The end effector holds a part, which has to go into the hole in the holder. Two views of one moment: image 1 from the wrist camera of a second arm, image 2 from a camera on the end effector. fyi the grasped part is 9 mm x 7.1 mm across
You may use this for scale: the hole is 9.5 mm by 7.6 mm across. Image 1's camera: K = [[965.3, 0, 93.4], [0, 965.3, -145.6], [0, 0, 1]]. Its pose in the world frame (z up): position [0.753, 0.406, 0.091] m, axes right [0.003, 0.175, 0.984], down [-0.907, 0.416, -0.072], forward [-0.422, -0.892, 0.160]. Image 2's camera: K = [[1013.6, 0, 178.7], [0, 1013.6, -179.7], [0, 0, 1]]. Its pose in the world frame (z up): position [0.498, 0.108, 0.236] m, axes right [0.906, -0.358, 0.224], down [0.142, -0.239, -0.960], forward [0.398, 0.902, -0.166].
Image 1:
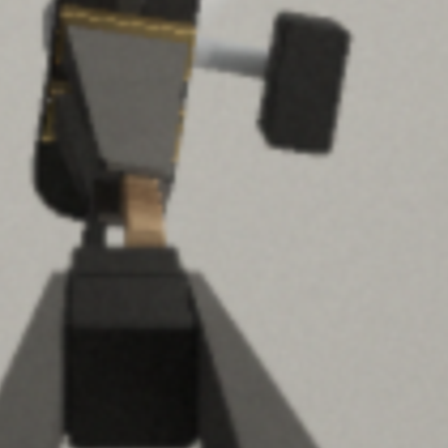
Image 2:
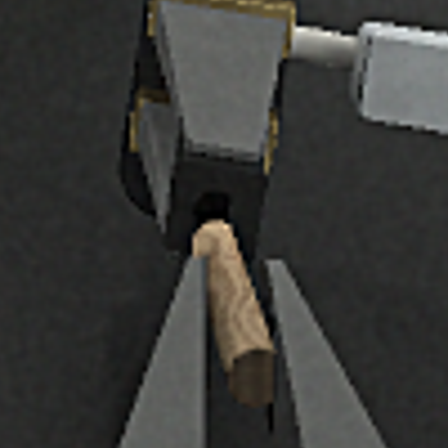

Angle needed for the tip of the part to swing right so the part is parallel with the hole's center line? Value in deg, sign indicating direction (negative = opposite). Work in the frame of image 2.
+8
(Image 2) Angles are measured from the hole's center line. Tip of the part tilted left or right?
Left
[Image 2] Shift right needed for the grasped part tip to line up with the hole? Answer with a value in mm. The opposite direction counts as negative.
0
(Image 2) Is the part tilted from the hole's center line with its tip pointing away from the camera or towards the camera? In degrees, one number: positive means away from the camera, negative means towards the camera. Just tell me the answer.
-2
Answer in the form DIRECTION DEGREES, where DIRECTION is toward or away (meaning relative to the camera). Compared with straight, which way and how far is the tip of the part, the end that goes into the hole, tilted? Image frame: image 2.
toward 2
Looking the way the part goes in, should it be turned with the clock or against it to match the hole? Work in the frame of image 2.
With it
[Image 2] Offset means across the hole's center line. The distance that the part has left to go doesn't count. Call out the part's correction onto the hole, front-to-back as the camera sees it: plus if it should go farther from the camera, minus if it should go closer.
+5 mm
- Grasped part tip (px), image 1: [145, 240]
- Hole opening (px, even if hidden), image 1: [124, 299]
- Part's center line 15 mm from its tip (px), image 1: [141, 205]
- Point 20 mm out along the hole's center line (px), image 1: [121, 254]
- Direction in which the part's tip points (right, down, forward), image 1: [0.01, 0.14, -0.99]
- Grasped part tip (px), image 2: [215, 244]
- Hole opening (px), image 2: [215, 212]
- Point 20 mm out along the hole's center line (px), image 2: [216, 251]
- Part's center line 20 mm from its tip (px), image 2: [232, 298]
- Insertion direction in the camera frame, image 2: [0.03, 0.00, 1.00]
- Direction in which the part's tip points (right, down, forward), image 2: [-0.11, -0.03, 0.99]
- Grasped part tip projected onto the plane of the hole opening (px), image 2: [214, 187]
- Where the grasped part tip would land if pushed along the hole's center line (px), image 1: [154, 305]
